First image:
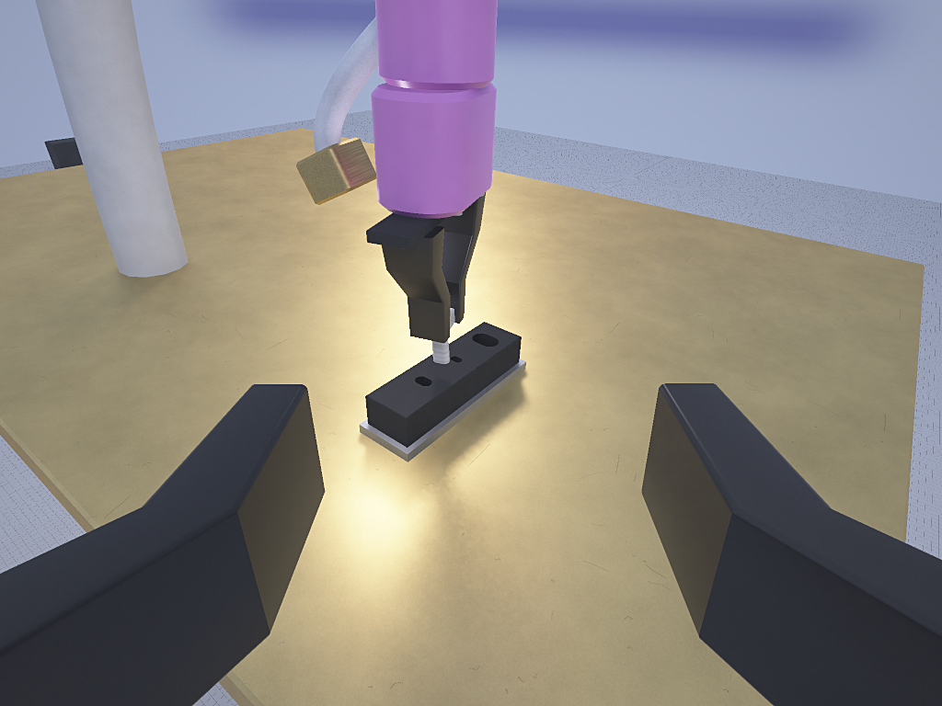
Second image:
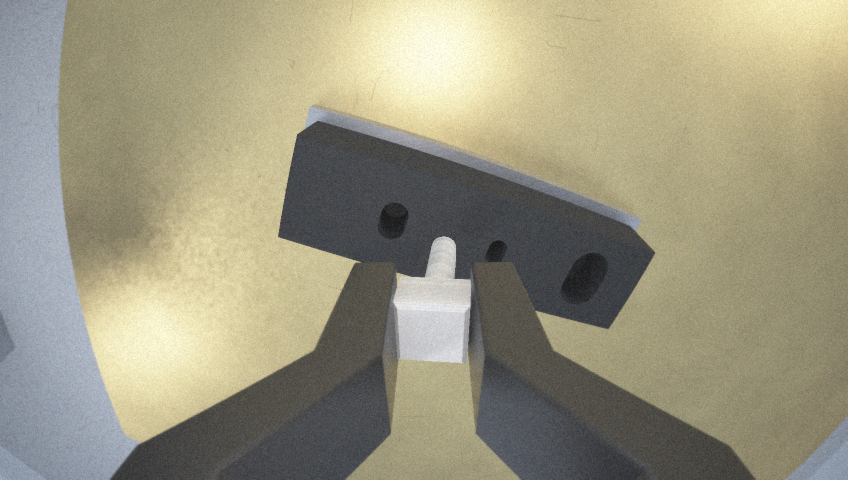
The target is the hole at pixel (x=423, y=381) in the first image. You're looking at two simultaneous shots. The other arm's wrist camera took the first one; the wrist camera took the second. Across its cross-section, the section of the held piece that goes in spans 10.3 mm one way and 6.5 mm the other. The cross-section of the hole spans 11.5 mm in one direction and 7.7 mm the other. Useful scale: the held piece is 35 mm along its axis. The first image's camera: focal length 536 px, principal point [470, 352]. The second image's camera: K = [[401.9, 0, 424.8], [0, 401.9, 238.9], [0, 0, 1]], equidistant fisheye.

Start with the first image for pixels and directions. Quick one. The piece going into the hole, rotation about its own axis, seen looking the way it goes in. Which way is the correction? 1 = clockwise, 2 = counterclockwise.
1
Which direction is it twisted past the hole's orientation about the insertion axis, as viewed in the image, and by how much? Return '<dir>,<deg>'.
counterclockwise,19
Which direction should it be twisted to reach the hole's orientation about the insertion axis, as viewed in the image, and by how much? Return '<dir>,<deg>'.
clockwise,19
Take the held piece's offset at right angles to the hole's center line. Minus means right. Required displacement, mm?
11.1 mm
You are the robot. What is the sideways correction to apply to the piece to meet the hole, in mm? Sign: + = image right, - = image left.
-11.1 mm
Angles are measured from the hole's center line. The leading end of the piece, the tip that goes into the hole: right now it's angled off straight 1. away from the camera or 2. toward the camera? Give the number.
1
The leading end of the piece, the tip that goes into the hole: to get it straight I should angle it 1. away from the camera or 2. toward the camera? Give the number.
2
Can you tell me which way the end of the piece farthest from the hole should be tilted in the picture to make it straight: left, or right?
Right
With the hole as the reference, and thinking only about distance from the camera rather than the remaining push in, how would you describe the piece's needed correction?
Closer to the camera
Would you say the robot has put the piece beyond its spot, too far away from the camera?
Yes
